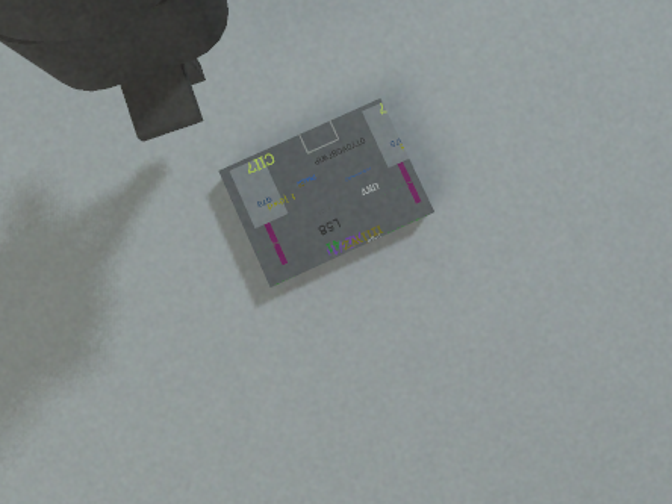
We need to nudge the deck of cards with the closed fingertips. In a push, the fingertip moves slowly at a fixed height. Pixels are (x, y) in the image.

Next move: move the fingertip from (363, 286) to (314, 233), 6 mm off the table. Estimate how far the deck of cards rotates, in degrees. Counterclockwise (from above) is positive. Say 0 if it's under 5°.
-16
